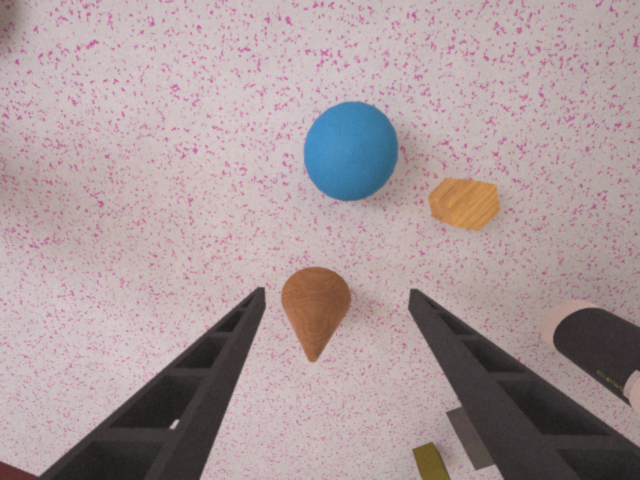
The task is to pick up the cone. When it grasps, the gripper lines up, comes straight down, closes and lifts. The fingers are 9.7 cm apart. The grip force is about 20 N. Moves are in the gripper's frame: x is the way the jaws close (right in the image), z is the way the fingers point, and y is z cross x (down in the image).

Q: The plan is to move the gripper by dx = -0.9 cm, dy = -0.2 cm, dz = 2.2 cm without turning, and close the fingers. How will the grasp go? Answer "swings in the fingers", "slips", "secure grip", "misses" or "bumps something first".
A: misses

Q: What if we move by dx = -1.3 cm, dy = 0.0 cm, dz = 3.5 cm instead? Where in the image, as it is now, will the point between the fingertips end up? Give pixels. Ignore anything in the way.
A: (319, 275)

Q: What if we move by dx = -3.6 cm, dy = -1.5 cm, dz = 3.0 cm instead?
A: (289, 260)

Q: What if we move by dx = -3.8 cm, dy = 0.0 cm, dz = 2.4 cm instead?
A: (286, 281)

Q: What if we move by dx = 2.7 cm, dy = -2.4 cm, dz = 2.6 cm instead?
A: (371, 252)
